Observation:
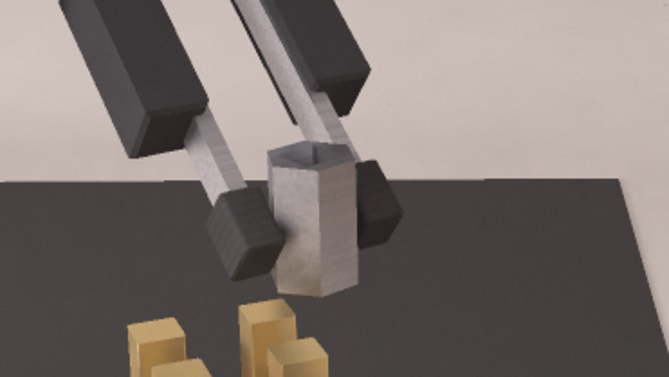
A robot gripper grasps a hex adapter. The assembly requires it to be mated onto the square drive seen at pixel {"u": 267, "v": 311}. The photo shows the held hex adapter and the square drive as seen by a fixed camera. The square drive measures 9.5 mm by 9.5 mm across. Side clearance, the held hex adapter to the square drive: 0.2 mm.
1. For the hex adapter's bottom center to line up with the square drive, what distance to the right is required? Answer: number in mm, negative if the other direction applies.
-9.9
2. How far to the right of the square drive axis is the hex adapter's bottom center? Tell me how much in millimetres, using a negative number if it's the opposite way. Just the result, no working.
9.9
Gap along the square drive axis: 3.0 mm
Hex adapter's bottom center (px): (314, 280)
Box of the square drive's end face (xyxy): [237, 298, 296, 324]
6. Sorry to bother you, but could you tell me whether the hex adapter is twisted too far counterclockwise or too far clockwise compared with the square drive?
Counterclockwise
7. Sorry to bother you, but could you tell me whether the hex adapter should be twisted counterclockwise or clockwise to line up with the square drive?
Clockwise
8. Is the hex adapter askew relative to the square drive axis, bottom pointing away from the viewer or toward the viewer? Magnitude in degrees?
0.0°
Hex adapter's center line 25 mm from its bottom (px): (311, 166)
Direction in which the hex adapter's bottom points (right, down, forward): [-0.01, 0.95, 0.31]
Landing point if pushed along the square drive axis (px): (315, 293)
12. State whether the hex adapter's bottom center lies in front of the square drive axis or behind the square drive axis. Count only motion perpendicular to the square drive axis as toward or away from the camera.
Behind
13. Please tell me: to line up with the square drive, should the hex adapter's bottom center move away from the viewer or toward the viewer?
Toward
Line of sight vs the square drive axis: 65.5°
